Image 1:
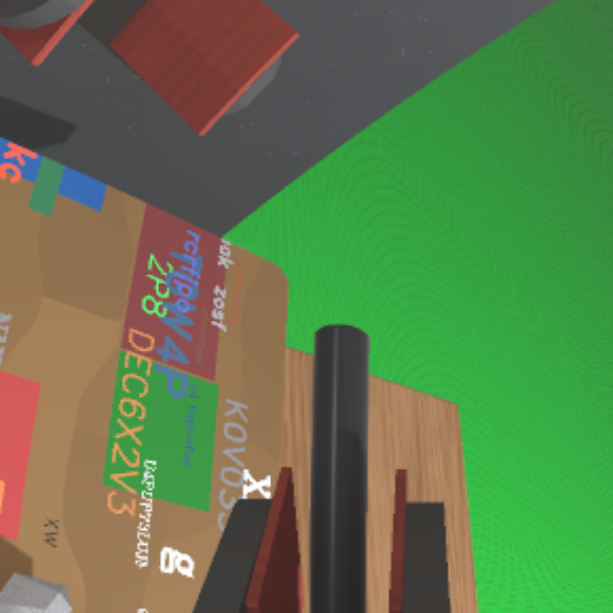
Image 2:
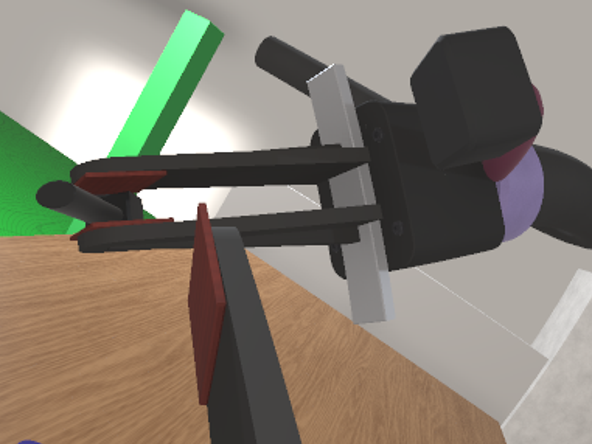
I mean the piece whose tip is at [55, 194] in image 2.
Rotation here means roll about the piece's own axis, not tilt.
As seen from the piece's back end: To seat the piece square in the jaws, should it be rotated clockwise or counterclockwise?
Clockwise
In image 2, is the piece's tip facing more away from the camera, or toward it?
Toward
